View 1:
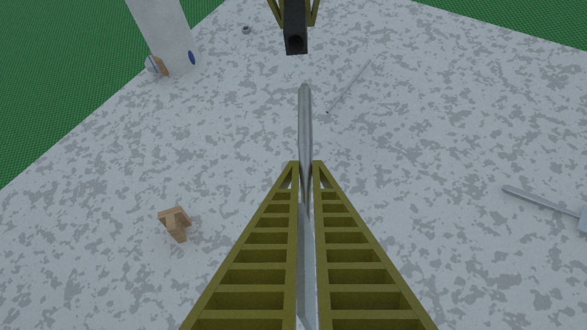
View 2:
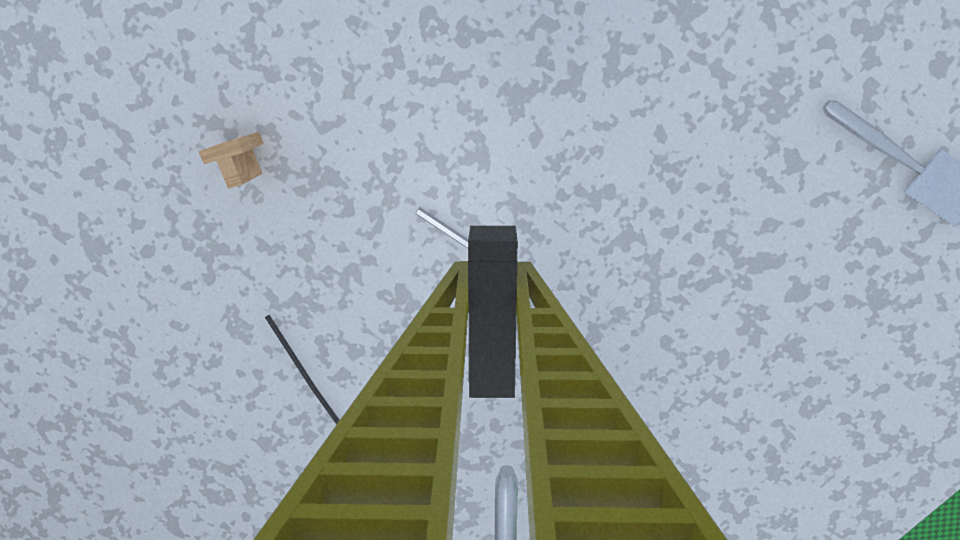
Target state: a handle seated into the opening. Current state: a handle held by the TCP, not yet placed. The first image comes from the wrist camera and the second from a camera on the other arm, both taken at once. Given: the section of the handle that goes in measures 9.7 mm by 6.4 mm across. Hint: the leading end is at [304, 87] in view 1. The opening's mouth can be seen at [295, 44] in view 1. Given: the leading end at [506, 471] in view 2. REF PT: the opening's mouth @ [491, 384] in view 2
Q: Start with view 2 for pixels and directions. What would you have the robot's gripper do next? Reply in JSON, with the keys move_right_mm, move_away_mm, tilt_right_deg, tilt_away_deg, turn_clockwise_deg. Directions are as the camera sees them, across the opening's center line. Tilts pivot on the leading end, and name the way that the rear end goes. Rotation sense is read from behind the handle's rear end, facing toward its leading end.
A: {"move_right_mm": -4.2, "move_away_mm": -3.7, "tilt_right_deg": 0, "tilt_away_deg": 0, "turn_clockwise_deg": 3}
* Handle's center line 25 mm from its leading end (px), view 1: [305, 126]
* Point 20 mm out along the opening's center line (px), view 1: [295, 70]
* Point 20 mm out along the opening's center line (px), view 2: [491, 451]
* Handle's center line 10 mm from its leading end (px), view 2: [506, 501]
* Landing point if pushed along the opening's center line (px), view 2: [508, 378]
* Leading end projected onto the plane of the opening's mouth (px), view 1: [304, 49]
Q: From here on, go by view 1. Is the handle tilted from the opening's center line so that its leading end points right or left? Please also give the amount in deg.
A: 0°
